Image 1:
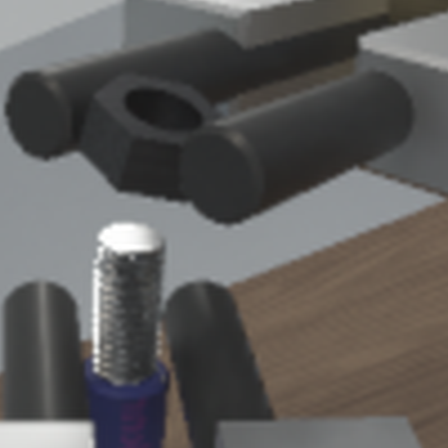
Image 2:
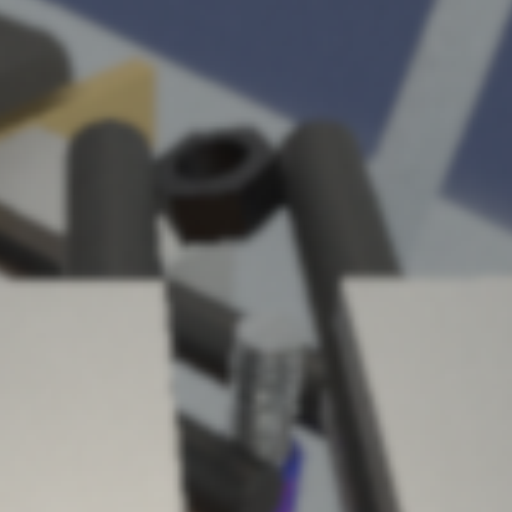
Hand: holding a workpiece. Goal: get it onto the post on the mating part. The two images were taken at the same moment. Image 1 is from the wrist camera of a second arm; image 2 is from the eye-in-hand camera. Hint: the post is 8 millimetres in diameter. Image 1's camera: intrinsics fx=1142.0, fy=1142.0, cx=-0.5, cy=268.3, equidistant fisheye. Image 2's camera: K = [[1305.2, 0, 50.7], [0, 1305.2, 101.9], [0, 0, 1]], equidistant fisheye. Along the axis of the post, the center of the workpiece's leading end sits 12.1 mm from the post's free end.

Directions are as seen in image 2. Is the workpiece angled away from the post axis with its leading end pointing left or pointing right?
Right
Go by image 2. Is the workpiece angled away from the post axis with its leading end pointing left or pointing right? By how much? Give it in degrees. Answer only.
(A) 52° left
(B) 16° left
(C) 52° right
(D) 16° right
D
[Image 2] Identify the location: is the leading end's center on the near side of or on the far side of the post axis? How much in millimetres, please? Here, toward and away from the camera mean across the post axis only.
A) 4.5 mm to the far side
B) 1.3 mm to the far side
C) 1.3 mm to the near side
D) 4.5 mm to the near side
A
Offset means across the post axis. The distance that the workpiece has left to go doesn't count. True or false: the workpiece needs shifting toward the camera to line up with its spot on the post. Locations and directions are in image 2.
True
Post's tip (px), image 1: [132, 238]
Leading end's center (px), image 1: [145, 164]
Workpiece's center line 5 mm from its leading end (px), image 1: [158, 124]
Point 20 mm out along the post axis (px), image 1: [141, 70]
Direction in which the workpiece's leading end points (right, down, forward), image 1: [-0.19, 0.77, 0.61]
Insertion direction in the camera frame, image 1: [0.00, 0.89, 0.45]
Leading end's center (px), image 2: [225, 211]
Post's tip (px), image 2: [271, 330]
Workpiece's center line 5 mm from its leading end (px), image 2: [215, 173]
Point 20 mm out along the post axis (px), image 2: [287, 173]
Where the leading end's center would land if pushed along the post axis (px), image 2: [218, 302]
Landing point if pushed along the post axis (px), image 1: [139, 268]
